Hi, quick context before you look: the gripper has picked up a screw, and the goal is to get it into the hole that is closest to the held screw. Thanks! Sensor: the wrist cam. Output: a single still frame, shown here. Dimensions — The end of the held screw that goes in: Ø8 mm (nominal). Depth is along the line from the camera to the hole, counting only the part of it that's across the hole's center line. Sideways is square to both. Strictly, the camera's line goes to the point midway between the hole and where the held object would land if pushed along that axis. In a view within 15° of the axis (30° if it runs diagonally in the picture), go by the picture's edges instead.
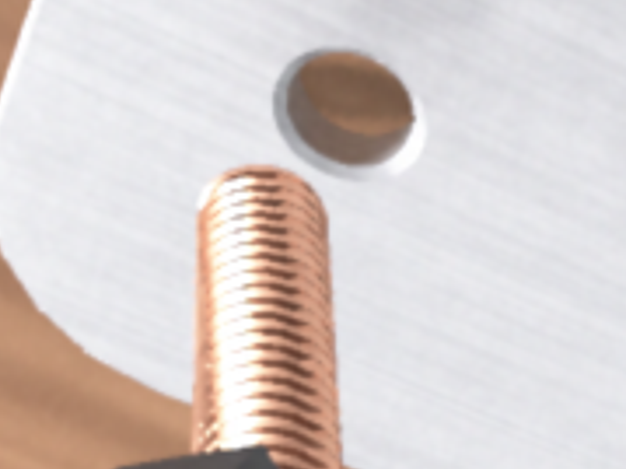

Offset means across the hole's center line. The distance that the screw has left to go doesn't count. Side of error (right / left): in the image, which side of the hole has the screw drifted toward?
Left
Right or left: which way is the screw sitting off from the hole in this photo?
left
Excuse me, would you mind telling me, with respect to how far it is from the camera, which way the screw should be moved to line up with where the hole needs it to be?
Nearer the camera
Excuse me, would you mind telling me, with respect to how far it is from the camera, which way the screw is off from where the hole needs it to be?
Too far from the camera
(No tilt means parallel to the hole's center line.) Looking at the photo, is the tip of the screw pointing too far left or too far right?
It's pointing too far left.
